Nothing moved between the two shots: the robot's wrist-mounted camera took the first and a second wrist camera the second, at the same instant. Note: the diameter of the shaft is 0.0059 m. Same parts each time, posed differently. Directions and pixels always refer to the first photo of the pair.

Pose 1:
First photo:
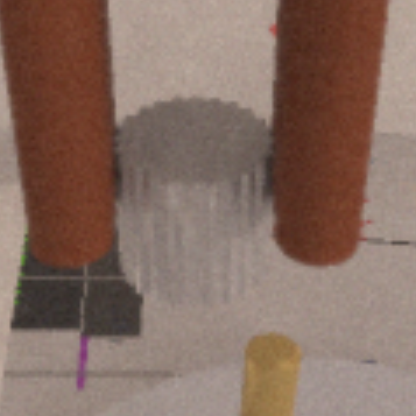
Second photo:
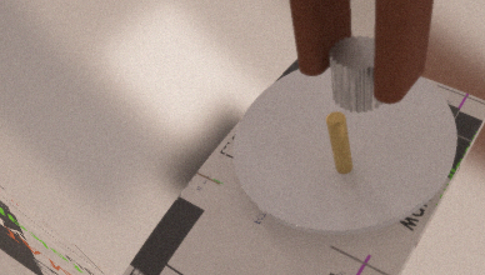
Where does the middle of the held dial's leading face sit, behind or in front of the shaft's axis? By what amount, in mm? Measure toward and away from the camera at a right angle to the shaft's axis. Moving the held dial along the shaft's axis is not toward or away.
2 mm in front
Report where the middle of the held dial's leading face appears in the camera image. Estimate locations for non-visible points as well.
x=194, y=259
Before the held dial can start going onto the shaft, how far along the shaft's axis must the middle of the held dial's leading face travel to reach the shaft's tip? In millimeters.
12 mm

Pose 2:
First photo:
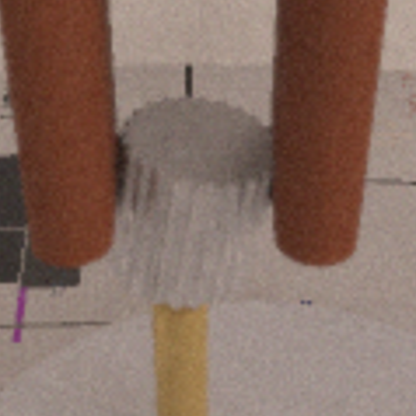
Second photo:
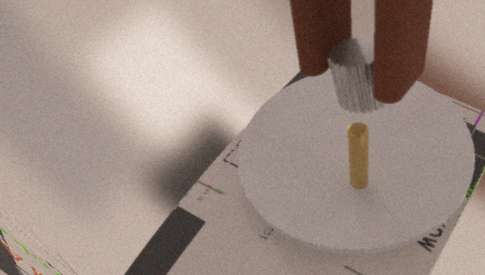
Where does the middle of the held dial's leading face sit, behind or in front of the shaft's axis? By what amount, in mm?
4 mm in front
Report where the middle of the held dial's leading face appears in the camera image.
x=178, y=258
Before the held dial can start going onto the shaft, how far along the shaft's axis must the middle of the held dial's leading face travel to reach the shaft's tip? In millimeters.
9 mm

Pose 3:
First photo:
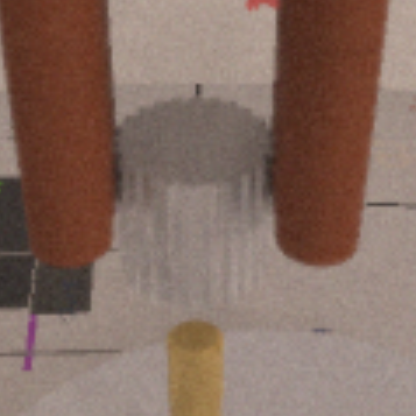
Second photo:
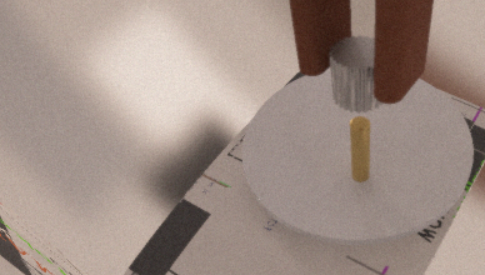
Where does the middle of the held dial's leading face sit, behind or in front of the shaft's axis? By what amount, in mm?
0 mm
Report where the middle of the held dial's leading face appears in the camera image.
x=194, y=259
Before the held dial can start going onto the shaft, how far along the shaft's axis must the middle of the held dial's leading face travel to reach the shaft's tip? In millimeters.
11 mm

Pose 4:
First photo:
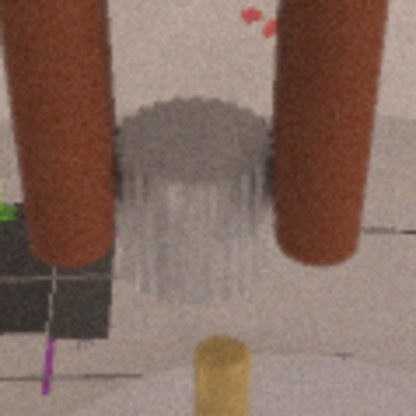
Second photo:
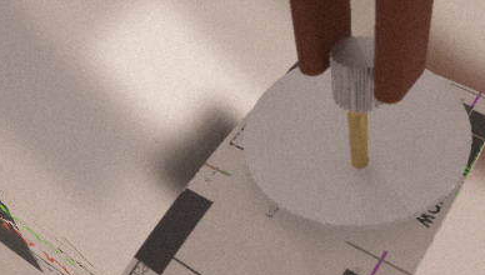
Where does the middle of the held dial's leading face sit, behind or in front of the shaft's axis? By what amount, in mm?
3 mm behind
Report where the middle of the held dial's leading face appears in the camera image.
x=194, y=259
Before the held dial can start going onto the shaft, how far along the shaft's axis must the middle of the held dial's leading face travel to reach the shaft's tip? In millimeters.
10 mm

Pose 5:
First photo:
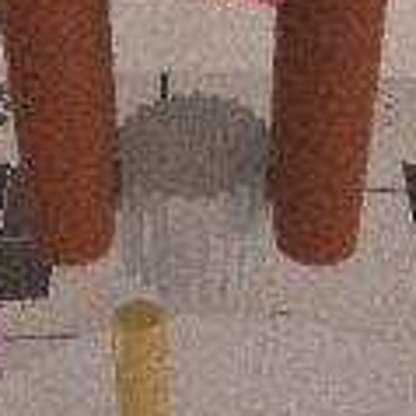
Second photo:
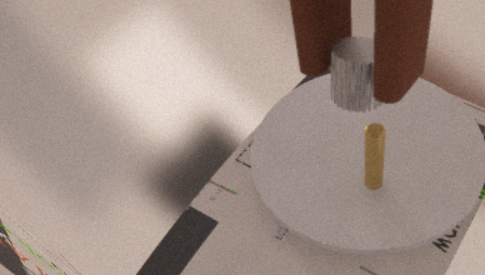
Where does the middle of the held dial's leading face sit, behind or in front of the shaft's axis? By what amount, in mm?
1 mm in front
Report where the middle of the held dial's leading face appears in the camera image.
x=193, y=249
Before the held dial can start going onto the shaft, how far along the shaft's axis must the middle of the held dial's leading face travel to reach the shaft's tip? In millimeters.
9 mm

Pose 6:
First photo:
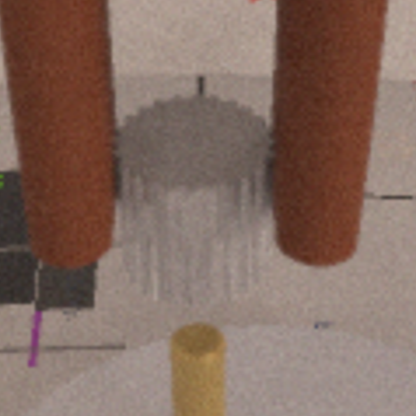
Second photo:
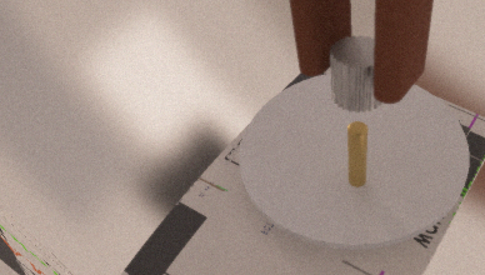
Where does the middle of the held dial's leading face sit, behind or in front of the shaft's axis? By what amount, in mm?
0 mm
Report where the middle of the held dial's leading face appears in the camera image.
x=196, y=255
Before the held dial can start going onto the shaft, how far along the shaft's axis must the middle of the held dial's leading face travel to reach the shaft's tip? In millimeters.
12 mm
